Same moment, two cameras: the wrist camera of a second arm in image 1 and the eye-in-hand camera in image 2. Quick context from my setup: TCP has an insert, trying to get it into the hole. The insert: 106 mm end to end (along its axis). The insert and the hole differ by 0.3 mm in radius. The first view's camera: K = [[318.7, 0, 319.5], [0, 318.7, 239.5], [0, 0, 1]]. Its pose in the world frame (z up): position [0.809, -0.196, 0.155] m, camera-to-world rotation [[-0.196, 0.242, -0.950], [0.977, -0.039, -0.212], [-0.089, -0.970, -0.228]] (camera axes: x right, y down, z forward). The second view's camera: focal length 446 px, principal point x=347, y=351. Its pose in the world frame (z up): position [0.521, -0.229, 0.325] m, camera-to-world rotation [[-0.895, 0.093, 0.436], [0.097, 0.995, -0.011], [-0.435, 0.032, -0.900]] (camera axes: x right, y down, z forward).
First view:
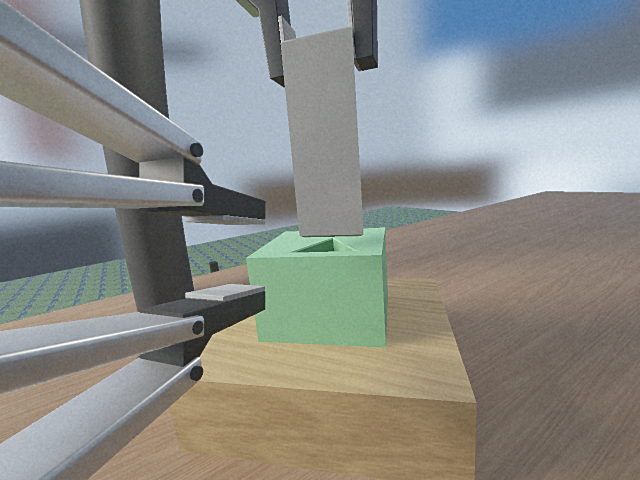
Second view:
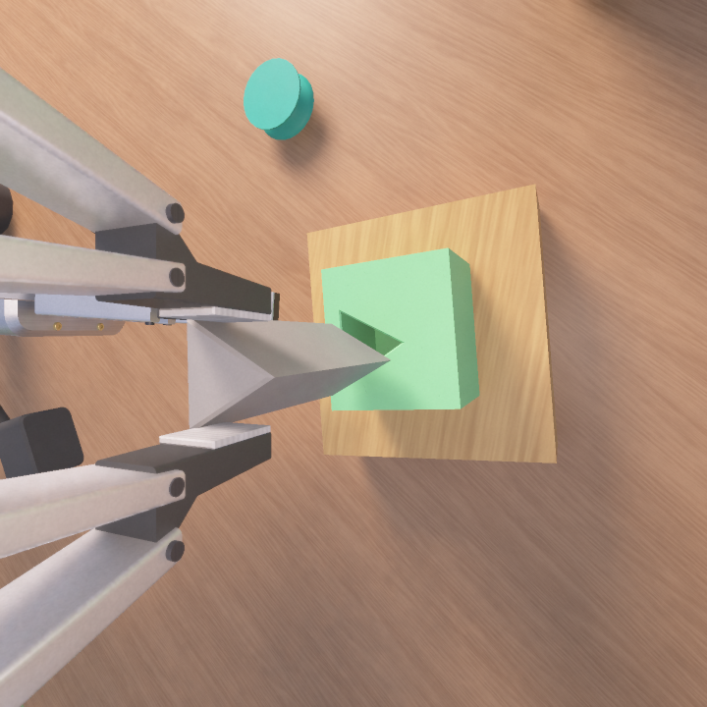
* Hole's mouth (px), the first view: x=326, y=246
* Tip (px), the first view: x=335, y=233
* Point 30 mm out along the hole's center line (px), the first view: x=322, y=198
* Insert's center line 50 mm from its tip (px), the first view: x=329, y=148
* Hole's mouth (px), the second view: x=361, y=346
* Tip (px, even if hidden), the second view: x=352, y=359
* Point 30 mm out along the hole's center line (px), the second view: x=336, y=347
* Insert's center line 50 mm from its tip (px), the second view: x=304, y=365
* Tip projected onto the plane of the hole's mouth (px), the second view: x=358, y=358
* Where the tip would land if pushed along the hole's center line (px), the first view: x=336, y=247
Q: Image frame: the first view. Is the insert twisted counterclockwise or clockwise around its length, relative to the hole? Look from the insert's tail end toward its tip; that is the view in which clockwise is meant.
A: Clockwise
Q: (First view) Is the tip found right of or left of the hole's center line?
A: Right
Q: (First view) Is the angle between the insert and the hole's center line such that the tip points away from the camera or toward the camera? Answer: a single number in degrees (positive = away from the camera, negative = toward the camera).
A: -1
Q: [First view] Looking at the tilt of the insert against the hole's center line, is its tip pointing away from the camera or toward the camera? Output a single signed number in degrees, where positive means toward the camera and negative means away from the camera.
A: 1
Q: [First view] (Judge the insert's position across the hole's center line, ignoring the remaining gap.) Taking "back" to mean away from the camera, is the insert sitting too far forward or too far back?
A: too far forward
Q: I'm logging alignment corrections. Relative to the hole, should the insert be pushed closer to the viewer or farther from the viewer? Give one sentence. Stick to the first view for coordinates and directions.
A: It should be pushed farther from the viewer.
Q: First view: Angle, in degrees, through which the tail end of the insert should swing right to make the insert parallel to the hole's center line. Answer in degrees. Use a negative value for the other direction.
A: 0
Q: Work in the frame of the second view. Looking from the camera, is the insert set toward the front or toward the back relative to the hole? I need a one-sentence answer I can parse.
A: It is set toward the back.
